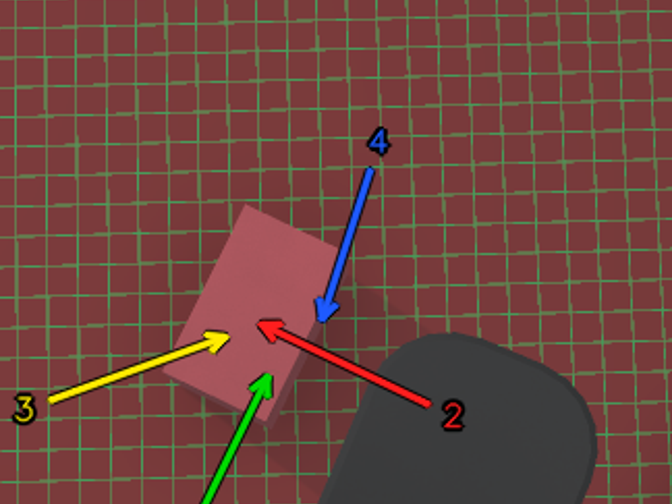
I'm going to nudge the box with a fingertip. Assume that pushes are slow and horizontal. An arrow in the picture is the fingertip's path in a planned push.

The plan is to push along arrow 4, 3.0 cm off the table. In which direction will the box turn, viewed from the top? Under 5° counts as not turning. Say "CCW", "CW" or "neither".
CW
